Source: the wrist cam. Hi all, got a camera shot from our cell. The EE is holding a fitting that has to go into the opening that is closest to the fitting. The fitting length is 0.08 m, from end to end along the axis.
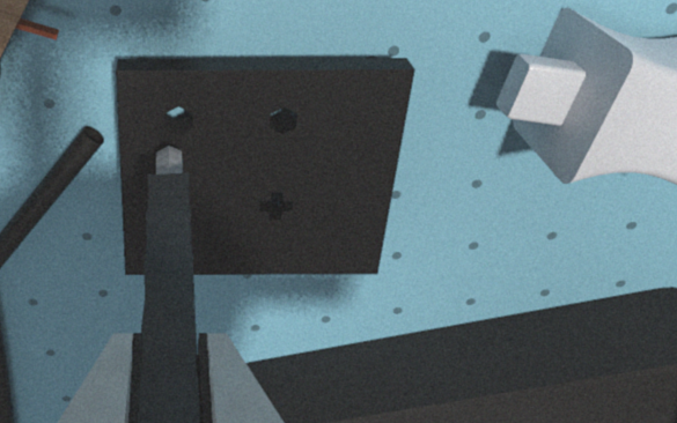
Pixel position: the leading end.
[169, 157]
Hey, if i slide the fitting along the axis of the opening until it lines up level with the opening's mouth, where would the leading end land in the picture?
[169, 144]
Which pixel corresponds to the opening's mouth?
[178, 121]
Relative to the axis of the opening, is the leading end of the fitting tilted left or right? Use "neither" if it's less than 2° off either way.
neither
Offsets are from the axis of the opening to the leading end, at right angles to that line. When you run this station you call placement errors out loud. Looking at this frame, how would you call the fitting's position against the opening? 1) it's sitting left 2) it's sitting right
1
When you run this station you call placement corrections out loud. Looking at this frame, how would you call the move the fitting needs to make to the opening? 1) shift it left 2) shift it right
2
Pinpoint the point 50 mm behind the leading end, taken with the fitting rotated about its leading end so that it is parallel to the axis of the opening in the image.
[170, 313]
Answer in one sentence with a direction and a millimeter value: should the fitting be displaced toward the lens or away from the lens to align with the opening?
It should be displaced 6.3 mm toward the lens.
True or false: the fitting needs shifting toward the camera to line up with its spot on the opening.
True
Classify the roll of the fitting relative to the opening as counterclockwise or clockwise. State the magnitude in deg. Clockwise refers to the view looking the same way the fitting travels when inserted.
counterclockwise, 3°
